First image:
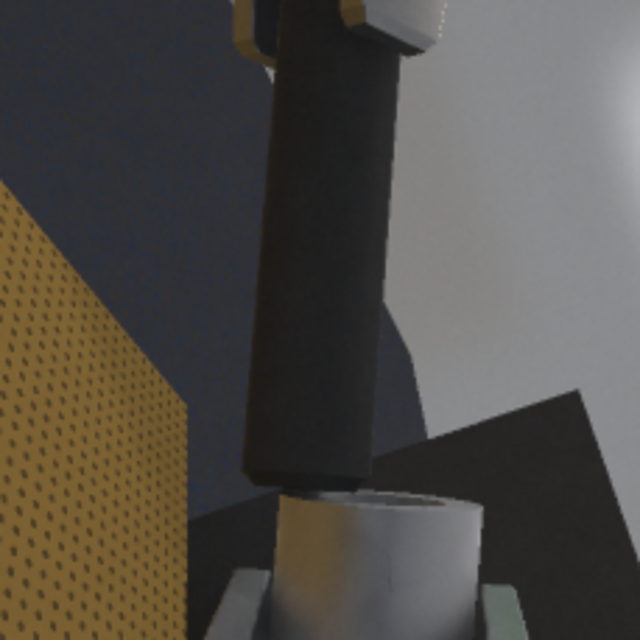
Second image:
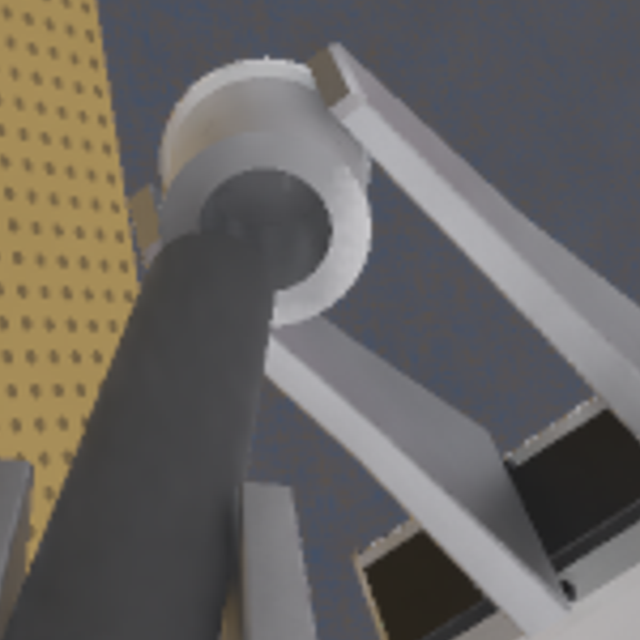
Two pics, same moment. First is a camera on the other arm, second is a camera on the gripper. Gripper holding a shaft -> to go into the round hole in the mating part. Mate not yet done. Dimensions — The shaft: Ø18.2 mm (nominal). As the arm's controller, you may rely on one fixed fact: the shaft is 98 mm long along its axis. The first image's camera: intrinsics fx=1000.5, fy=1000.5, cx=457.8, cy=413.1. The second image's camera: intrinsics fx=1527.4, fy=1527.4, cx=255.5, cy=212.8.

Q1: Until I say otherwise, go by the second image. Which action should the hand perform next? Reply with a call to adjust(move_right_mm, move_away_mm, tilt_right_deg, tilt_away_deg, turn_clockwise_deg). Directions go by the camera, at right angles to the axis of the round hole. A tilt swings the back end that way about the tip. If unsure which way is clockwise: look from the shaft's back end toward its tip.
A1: adjust(7.1, -8.6, 4, 4, 0)
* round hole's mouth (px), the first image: (382, 499)
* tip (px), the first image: (305, 489)
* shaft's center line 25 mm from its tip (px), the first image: (318, 315)
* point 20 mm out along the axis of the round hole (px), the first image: (393, 360)
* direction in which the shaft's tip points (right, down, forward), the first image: [-0.06, 0.99, -0.10]
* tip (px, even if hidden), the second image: (210, 288)
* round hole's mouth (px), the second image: (264, 231)
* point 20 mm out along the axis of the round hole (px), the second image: (264, 294)
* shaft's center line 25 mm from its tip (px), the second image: (190, 362)
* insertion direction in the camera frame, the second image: [0.01, -0.38, 0.92]
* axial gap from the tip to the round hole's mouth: 1 mm
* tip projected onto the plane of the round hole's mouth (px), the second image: (210, 285)
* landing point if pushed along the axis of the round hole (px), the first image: (304, 494)
